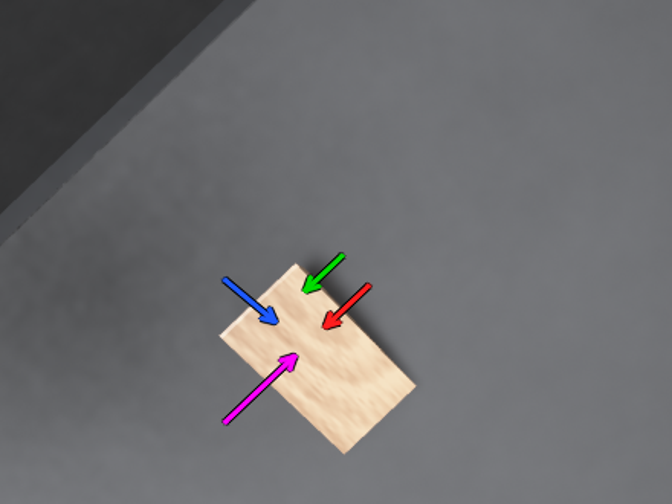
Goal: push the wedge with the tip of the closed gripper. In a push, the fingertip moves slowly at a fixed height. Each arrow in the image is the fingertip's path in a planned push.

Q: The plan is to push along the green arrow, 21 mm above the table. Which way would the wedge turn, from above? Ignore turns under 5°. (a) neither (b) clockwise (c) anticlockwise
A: c
